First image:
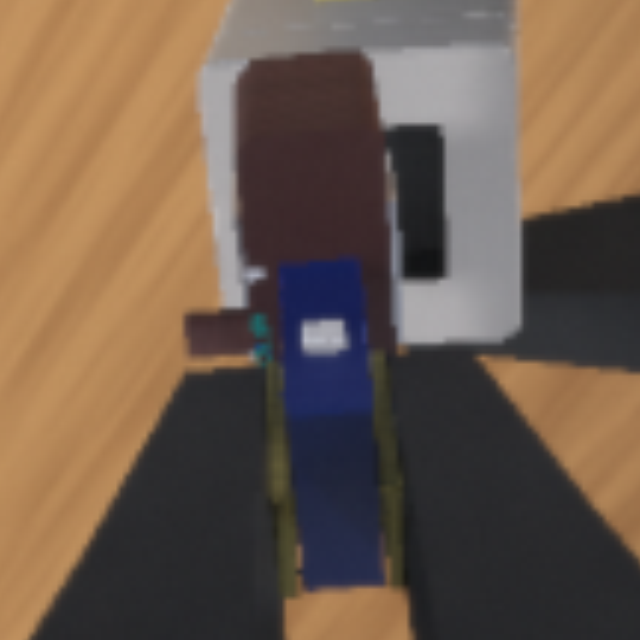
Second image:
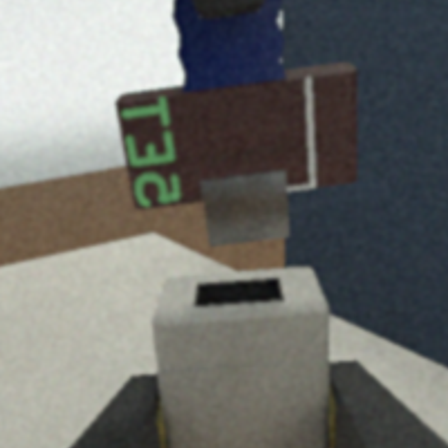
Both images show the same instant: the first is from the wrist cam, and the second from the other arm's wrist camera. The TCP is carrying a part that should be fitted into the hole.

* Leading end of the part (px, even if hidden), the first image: (317, 227)
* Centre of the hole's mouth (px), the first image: (363, 207)
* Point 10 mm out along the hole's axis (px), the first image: (354, 257)
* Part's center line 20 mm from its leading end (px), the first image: (326, 352)
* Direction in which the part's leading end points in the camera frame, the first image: [0.01, -0.61, 0.79]
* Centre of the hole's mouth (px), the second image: (238, 291)
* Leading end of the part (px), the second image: (248, 229)
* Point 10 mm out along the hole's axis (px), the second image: (234, 225)
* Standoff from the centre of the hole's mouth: 8.6 mm
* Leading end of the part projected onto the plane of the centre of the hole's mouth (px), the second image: (251, 285)
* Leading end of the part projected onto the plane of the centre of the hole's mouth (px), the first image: (326, 185)
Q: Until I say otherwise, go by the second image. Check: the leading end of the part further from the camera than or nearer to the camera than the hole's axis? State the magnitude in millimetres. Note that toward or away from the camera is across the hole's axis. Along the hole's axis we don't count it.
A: 2.9 mm further
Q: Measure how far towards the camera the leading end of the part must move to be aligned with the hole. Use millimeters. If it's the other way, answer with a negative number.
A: 2.9
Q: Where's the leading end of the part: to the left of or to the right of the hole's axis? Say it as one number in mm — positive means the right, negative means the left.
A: 2.1
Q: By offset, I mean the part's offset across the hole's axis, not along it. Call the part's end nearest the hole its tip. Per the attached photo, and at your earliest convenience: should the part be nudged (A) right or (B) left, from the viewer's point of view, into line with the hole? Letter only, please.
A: B
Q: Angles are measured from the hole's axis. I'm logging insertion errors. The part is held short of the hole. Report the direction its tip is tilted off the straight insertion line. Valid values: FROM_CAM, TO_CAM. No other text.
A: FROM_CAM
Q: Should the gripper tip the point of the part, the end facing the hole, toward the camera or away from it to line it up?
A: Toward the camera
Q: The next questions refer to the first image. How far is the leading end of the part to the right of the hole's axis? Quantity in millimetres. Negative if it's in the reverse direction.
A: -3.3
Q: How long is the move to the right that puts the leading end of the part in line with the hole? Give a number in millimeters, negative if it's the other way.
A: 3.3
